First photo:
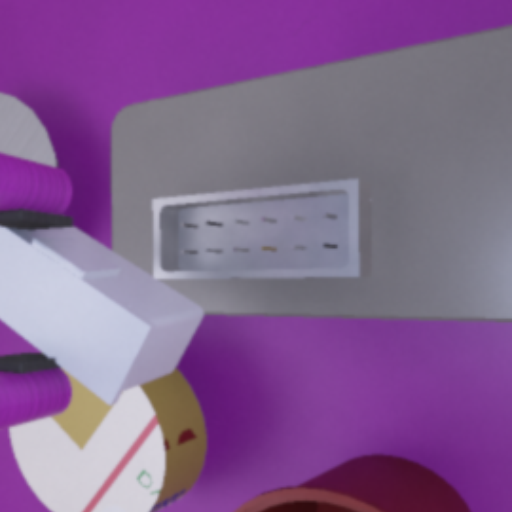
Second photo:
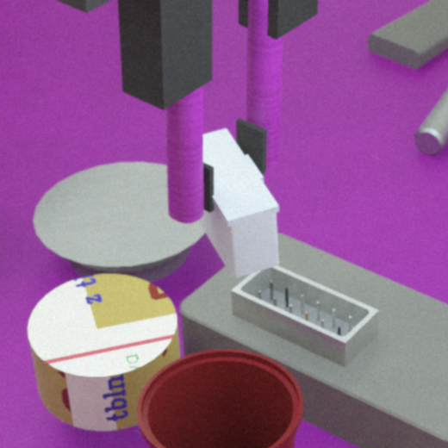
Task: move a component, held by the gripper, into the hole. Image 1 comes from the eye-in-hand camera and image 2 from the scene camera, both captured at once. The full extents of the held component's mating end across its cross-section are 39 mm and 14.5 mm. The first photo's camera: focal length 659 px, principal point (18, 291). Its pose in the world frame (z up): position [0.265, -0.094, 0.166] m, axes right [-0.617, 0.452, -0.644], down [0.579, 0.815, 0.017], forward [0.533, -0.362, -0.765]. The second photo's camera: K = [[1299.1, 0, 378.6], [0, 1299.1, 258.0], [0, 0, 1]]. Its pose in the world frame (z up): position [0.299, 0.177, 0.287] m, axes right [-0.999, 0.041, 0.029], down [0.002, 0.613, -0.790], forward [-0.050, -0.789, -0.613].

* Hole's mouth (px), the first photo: (245, 234)
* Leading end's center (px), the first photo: (107, 289)
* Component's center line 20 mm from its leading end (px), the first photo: (46, 298)
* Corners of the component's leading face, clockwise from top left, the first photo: (49, 211), (207, 310), (171, 376), (25, 271)
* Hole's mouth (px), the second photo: (304, 300)
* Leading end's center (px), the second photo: (232, 232)
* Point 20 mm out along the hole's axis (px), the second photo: (304, 248)
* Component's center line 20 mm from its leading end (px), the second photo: (227, 179)
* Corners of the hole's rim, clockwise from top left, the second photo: (238, 289), (267, 265), (371, 311), (343, 337)
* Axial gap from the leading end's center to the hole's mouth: 24.9 mm
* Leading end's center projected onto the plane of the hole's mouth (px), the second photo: (235, 297)
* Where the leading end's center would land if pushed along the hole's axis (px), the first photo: (166, 287)
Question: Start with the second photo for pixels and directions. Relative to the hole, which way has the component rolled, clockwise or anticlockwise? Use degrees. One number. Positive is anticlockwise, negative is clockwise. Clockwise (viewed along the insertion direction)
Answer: -31.0
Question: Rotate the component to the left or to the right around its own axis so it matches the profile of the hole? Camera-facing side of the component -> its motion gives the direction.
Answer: Right
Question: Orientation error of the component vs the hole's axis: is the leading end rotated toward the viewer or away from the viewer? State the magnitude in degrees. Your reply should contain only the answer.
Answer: Away, 3.5°
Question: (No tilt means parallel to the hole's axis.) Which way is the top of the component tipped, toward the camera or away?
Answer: toward
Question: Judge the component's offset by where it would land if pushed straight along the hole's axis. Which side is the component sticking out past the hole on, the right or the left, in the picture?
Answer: left
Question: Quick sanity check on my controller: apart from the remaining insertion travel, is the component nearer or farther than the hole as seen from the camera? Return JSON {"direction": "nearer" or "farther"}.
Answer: {"direction": "farther"}
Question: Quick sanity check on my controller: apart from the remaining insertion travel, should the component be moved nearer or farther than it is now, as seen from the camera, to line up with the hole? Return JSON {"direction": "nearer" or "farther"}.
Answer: {"direction": "nearer"}
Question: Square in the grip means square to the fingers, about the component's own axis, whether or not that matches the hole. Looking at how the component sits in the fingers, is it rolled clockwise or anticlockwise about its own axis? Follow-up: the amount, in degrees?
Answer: Clockwise, 31.0°
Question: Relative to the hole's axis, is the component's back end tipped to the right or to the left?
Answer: Left
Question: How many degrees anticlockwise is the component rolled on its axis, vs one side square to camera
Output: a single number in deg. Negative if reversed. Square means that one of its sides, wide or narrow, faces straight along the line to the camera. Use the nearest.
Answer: +17.7
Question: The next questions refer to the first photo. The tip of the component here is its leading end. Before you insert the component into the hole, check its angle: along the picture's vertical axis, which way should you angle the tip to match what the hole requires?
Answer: Down
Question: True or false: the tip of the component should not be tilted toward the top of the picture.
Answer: True
